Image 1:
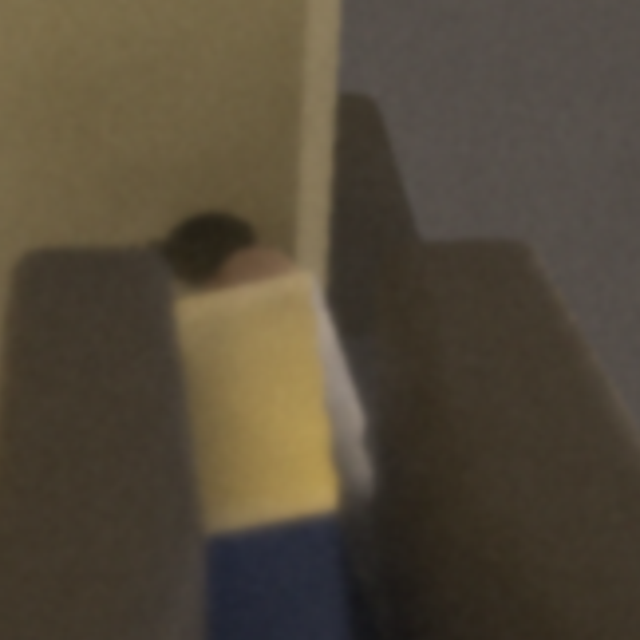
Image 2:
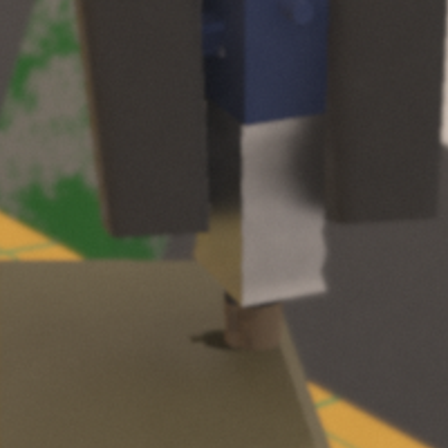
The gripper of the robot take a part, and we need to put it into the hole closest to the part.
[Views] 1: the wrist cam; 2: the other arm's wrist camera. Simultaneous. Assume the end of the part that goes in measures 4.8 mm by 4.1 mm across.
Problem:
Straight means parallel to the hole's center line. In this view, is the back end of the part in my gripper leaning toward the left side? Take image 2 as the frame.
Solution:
Yes
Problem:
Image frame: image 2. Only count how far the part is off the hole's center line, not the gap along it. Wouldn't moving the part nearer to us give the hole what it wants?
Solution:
No
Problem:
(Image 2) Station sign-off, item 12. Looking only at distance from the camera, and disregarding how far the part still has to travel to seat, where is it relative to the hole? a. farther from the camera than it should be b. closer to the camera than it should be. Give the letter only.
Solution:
b
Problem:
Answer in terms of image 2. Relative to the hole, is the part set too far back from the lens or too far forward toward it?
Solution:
Too far forward toward the lens, 1 mm.
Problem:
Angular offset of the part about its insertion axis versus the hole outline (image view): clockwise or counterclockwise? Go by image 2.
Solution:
counterclockwise
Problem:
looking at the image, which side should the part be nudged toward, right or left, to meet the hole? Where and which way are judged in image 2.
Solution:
left
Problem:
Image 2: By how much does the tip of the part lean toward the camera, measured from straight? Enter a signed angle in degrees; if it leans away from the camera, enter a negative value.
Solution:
-5°
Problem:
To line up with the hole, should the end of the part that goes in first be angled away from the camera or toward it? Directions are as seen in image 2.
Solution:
toward
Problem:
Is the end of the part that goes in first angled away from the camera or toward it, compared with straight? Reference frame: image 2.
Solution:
away
